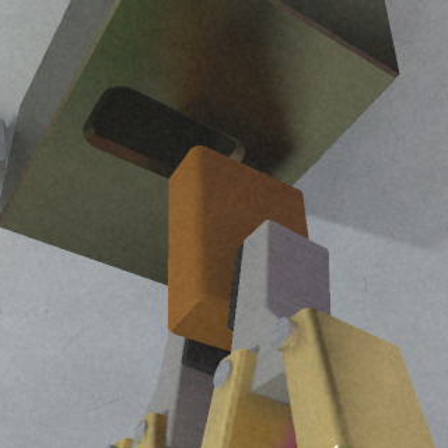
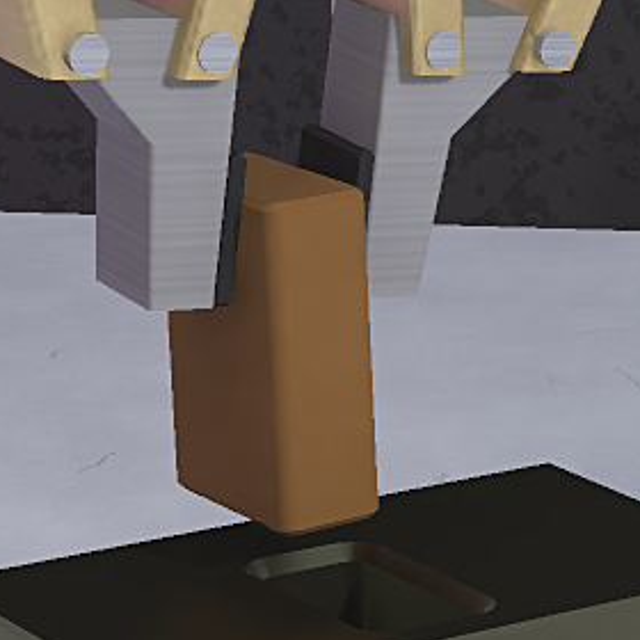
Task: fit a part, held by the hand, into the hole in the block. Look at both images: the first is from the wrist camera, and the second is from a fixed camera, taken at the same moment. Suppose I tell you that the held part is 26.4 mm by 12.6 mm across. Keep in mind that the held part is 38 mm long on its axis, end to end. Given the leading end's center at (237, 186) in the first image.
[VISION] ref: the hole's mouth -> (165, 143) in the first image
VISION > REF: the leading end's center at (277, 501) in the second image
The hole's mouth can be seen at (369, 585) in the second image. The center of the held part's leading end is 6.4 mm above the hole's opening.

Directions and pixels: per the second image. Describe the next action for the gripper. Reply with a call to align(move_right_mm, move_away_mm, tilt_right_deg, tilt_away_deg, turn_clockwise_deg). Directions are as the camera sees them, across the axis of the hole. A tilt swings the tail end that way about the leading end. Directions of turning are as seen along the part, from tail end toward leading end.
align(10.1, -11.7, 2, 1, 0)
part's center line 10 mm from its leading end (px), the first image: (239, 221)
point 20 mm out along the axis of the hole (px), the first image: (161, 217)
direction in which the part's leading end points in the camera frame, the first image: [-0.08, -0.83, 0.55]
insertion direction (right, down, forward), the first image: [-0.05, -0.84, 0.53]
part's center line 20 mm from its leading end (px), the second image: (267, 330)
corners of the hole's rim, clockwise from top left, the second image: (252, 565), (359, 543), (489, 605), (379, 629)
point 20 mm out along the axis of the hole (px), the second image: (368, 410)
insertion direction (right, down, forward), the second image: [-0.02, 0.98, 0.18]
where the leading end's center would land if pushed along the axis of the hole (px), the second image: (277, 556)
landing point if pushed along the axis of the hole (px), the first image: (236, 163)
